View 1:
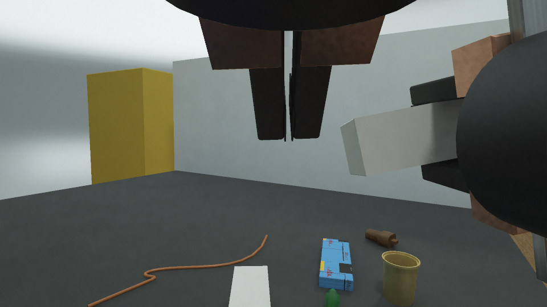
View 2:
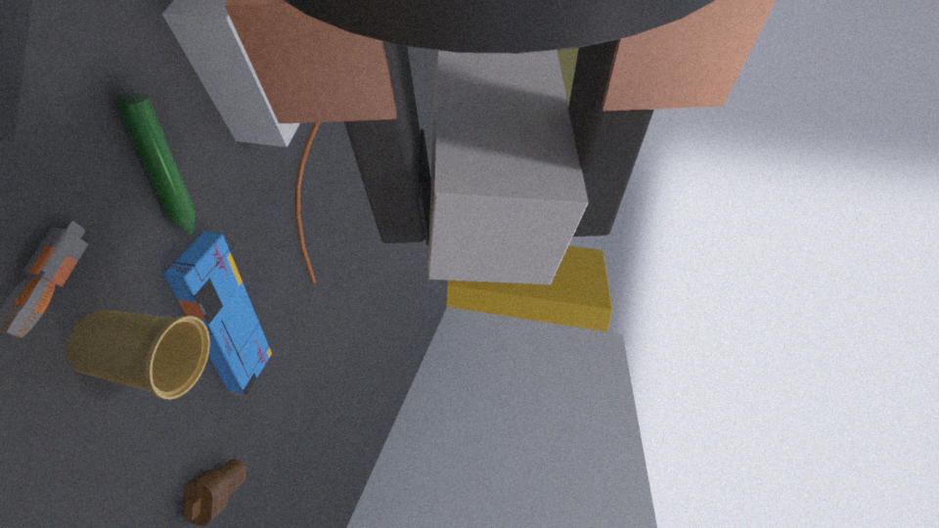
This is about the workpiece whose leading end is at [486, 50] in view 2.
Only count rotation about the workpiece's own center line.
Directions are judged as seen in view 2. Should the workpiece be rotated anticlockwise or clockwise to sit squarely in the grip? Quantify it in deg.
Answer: 8 degrees anticlockwise
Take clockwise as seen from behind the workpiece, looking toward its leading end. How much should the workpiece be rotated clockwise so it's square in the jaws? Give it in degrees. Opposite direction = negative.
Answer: -8
